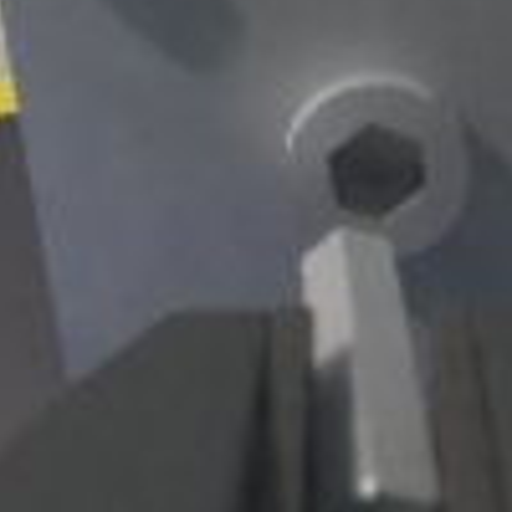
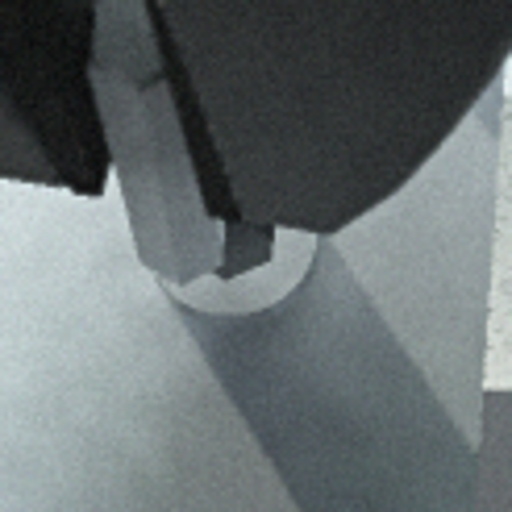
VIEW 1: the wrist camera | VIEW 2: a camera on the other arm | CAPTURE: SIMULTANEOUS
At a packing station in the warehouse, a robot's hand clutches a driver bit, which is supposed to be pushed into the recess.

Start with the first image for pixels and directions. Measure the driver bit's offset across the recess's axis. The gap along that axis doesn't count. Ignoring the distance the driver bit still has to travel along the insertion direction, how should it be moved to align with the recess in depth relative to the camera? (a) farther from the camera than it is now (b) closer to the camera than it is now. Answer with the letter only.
b
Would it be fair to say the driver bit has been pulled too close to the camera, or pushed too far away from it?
pushed
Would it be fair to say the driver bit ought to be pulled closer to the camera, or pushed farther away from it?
pulled
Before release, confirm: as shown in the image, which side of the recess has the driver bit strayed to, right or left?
Left
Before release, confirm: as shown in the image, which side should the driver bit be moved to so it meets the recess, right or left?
Right
